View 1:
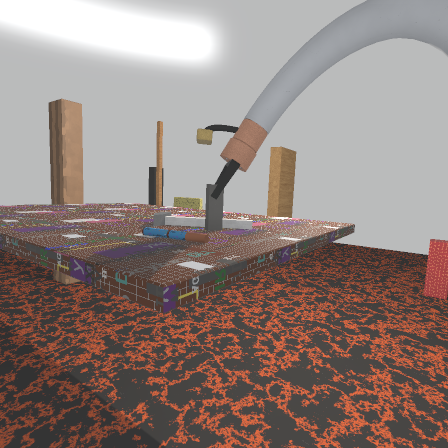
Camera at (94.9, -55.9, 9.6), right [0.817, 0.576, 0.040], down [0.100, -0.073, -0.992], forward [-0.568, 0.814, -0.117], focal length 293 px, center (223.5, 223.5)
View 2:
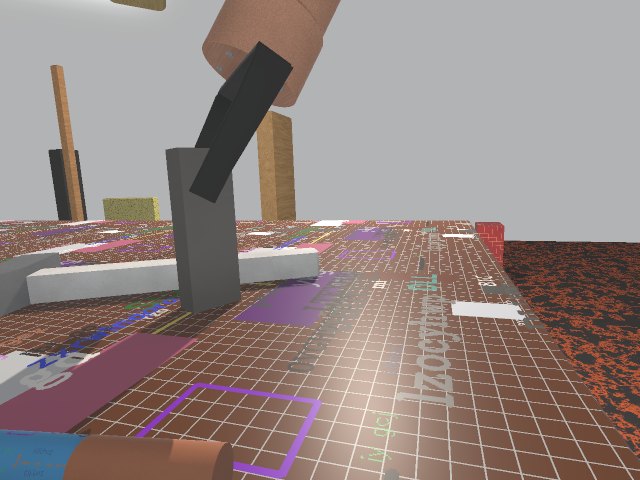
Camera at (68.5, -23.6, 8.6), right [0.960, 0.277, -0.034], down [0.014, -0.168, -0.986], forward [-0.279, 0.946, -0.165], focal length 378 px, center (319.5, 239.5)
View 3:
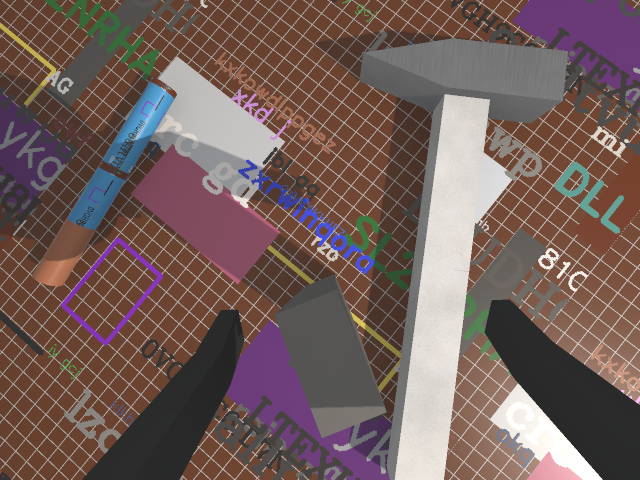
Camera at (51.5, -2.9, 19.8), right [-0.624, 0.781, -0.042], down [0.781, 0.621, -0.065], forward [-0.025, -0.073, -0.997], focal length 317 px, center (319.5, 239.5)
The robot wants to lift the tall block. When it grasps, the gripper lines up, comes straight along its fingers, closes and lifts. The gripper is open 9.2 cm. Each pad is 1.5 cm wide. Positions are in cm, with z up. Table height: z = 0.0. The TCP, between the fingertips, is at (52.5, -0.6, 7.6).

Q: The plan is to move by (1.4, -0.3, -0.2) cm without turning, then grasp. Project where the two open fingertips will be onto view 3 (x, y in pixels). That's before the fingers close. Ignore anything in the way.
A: (214, 348) and (456, 340)

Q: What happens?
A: It's held firmly, and lifts cleanly.

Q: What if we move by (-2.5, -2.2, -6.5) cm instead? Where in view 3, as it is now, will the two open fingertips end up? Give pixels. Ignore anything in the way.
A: (271, 245) and (428, 238)

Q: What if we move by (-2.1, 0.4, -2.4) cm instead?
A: (291, 283) and (496, 275)

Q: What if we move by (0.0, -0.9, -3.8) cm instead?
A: (249, 298) and (435, 291)

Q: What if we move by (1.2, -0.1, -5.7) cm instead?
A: (256, 320) and (422, 314)
